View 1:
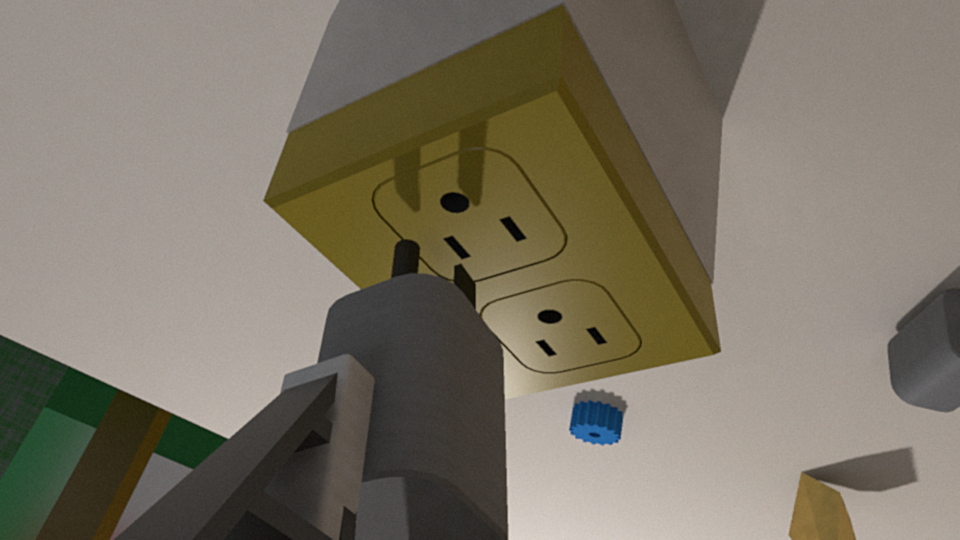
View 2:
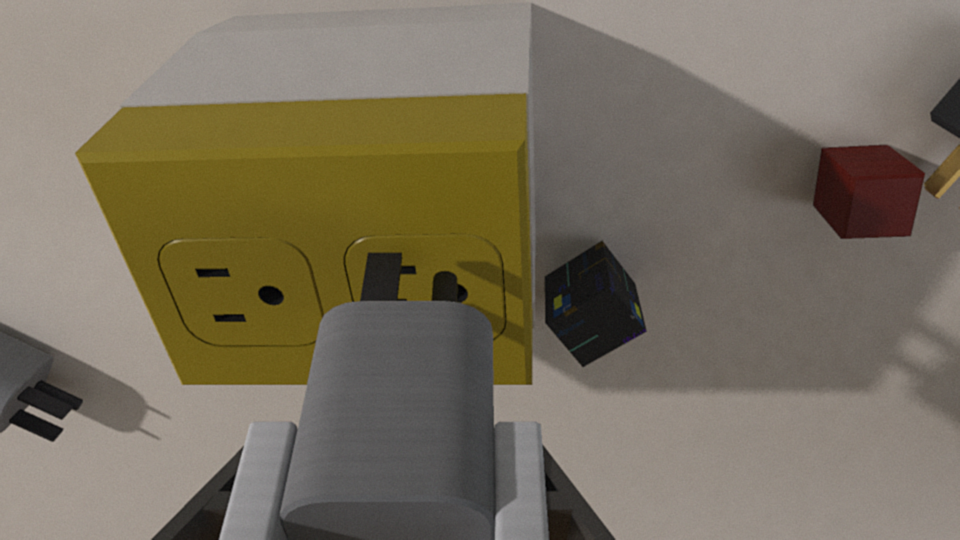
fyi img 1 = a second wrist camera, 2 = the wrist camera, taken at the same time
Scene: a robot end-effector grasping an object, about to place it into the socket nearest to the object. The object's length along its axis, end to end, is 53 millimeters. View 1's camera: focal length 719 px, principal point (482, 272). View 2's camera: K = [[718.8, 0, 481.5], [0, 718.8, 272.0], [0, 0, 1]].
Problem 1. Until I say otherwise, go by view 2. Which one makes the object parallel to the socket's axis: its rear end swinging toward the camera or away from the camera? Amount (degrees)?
Toward, 6.1 degrees
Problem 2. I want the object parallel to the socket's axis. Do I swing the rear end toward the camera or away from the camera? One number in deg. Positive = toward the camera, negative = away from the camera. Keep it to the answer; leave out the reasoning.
+6.1
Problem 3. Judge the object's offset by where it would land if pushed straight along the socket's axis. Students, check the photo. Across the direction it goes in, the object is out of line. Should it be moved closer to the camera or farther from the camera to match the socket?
Farther
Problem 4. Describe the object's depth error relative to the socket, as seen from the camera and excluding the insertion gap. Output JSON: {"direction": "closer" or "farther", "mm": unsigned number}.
{"direction": "closer", "mm": 9.7}
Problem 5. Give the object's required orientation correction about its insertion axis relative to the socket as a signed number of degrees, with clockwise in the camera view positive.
-3.9°
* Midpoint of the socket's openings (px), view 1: (471, 222)
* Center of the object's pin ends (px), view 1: (423, 267)
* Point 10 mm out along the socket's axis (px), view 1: (466, 262)
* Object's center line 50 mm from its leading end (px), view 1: (402, 515)
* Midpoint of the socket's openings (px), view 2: (427, 293)
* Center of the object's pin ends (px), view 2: (414, 277)
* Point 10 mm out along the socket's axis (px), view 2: (420, 325)
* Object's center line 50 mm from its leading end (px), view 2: (392, 524)
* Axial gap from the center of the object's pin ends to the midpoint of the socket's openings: 7.3 mm
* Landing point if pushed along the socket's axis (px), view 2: (419, 255)
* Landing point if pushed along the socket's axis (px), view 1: (428, 238)
